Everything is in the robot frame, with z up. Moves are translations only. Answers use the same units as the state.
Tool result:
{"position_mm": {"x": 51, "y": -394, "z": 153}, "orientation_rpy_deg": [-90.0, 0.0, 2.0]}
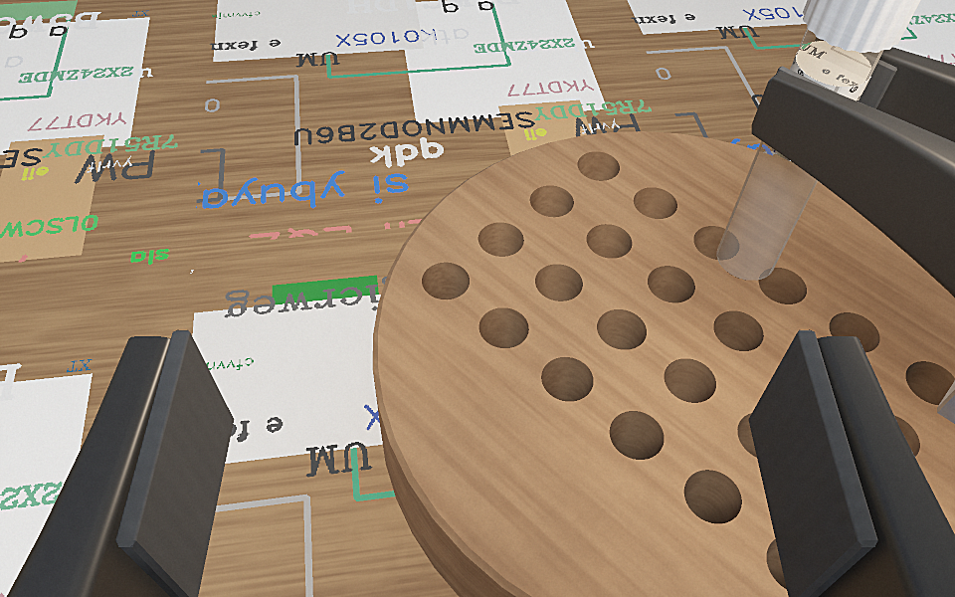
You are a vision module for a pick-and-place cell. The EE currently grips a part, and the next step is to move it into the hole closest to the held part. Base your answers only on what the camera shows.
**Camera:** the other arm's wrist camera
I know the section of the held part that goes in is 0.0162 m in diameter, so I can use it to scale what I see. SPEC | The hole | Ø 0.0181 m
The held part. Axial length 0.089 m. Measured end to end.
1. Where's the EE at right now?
{"x": 51, "y": -394, "z": 153}
